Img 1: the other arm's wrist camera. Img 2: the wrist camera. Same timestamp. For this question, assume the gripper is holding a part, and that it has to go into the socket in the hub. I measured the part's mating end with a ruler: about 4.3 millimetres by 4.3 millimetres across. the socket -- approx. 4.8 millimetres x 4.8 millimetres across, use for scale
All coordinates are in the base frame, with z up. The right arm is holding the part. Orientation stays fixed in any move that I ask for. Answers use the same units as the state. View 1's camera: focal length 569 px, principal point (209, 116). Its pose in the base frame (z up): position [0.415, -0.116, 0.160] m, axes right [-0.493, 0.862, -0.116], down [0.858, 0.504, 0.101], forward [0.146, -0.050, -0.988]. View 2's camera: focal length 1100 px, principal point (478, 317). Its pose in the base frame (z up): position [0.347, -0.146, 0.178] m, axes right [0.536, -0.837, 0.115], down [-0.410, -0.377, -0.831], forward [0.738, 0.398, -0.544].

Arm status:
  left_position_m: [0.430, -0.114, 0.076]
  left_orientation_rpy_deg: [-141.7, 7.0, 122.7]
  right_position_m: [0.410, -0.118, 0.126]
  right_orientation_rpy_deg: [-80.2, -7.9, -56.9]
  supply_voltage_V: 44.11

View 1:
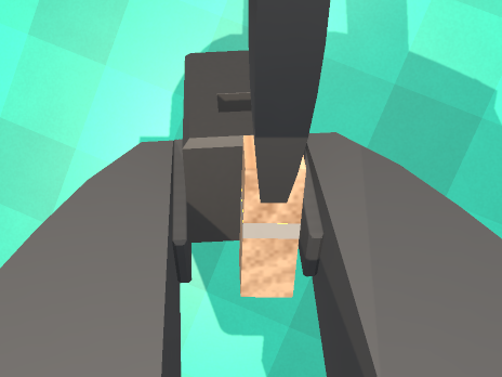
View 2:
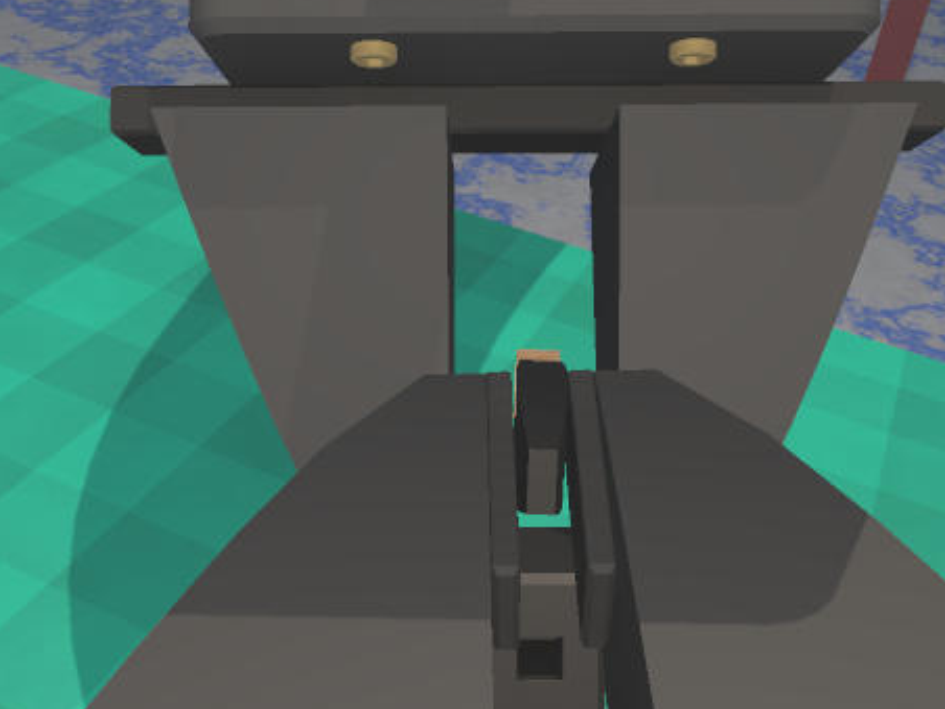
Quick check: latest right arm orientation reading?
[-80.2, -7.9, -56.9]
